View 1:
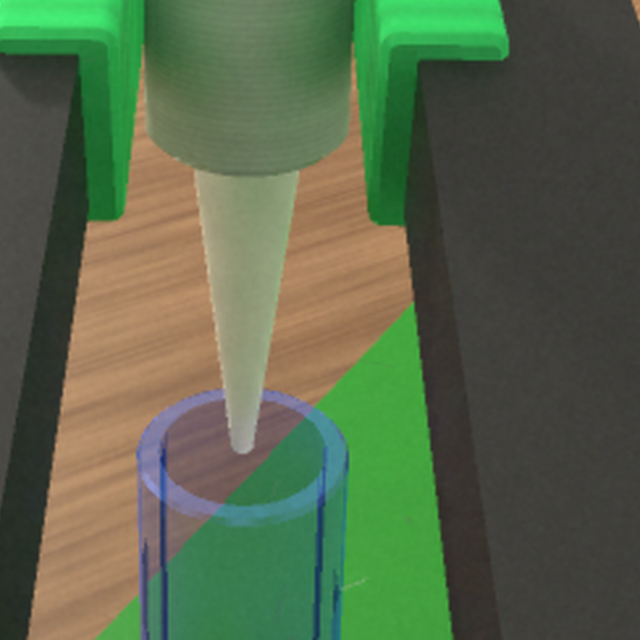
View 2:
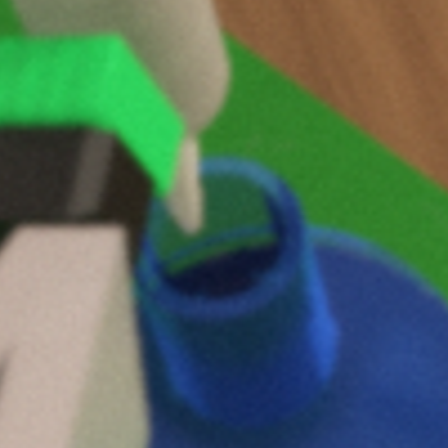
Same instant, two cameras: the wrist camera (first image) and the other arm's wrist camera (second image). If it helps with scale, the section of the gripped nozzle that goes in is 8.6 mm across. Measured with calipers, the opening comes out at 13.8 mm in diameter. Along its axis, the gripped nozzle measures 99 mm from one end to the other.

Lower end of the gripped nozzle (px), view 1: [242, 446]
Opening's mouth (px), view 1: [243, 449]
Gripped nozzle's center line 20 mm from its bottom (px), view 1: [245, 231]
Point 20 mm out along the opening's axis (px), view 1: [245, 238]
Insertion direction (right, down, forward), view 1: [-0.01, 0.93, 0.37]
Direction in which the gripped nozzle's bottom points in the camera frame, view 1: [-0.01, 0.93, 0.37]
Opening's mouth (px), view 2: [215, 235]
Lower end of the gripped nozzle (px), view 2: [191, 224]
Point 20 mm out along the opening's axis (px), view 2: [184, 140]
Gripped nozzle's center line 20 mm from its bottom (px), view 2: [157, 127]
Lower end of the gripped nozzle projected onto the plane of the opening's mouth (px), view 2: [194, 232]
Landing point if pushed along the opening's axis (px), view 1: [241, 465]

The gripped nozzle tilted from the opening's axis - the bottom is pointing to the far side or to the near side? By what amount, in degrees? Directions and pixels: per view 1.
0 degrees

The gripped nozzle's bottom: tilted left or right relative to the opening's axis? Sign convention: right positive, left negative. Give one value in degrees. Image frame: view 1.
0

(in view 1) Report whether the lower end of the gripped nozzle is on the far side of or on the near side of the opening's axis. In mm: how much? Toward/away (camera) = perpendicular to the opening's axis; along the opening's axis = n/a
Near side, 2.1 mm

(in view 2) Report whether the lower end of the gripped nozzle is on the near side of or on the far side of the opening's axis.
Far side

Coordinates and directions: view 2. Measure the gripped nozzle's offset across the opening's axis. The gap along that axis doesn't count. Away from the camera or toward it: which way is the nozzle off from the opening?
away
